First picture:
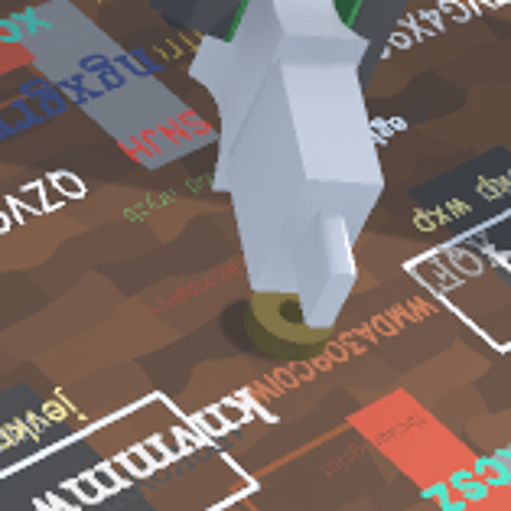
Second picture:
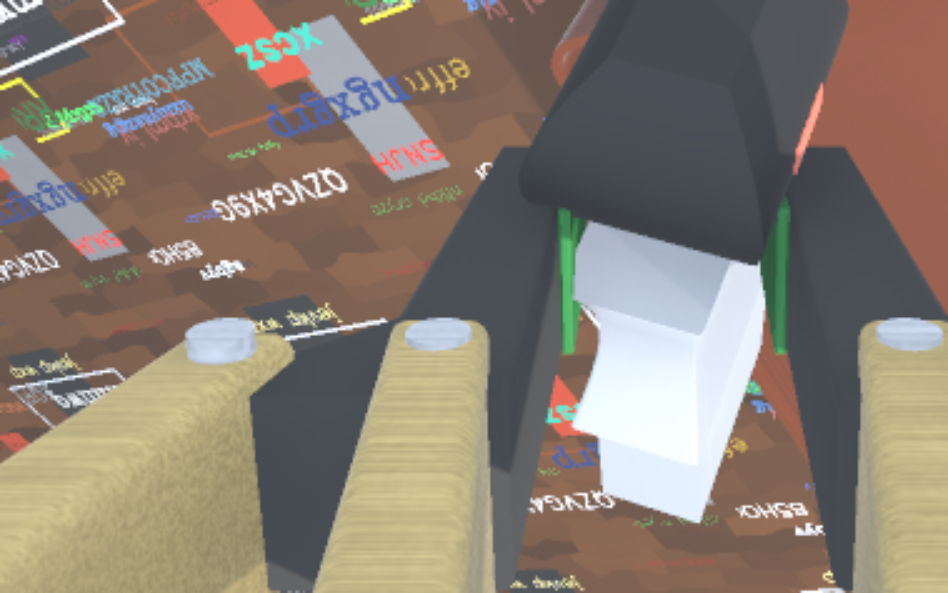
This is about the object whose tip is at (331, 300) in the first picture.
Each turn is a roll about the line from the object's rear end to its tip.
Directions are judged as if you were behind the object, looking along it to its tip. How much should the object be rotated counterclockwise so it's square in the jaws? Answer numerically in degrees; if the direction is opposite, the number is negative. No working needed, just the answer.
19
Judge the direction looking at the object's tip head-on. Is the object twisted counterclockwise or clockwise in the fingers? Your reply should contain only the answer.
counterclockwise
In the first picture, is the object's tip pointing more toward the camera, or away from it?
toward
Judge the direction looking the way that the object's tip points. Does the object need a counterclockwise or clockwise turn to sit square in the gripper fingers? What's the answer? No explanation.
counterclockwise
